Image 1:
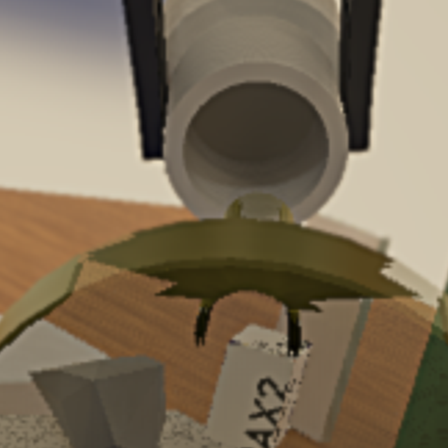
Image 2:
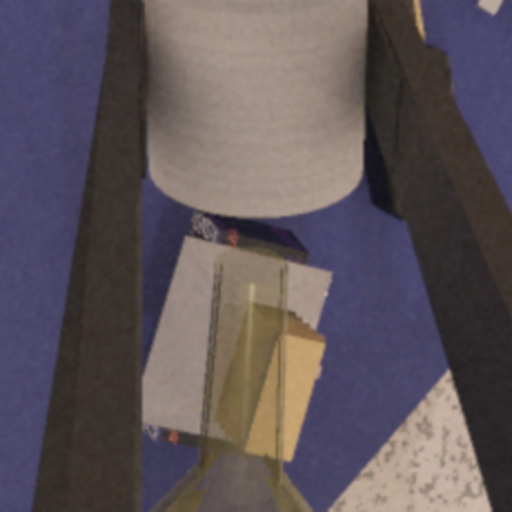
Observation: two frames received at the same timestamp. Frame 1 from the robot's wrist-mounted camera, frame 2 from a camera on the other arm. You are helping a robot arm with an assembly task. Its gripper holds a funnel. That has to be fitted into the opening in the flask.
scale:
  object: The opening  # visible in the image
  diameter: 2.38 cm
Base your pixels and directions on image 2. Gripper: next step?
Tilt the funnel's back end 3 deg right and 2 deg to the far side, pivoting on its leading end. Shift the funnel 4.9 mm to the near side. Then guide it straight in.
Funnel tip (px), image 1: x=257, y=226
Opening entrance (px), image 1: x=255, y=151
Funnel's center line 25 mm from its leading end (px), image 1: x=251, y=294
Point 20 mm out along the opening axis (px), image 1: x=258, y=198
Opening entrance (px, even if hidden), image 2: x=254, y=164
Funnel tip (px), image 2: x=251, y=264
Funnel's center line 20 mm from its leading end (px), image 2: x=245, y=378
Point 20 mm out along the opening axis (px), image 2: x=255, y=286
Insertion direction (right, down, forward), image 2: [-0.03, -0.95, -0.30]
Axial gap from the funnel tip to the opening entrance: 19.4 mm
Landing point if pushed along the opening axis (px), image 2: x=251, y=148
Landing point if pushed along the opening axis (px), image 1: x=255, y=179
